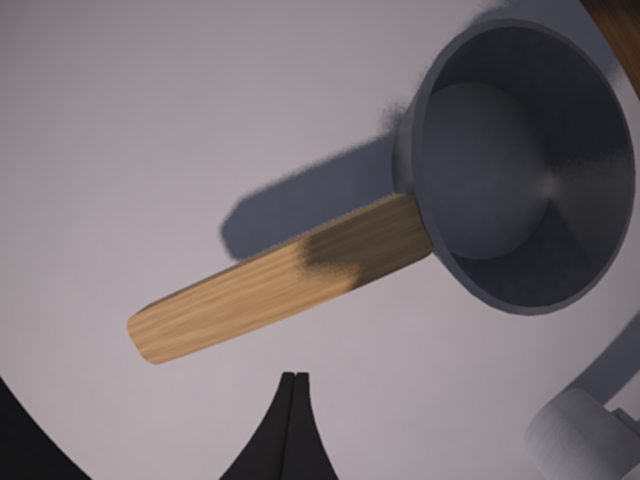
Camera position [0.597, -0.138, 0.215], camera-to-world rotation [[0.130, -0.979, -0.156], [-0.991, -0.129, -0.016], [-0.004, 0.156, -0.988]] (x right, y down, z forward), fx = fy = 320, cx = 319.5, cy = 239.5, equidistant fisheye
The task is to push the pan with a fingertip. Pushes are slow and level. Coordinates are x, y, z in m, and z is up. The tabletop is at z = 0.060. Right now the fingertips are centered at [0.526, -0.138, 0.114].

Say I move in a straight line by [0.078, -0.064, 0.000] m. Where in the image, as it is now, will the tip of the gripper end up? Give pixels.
[504, 201]

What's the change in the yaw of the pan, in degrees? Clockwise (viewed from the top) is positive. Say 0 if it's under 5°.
0
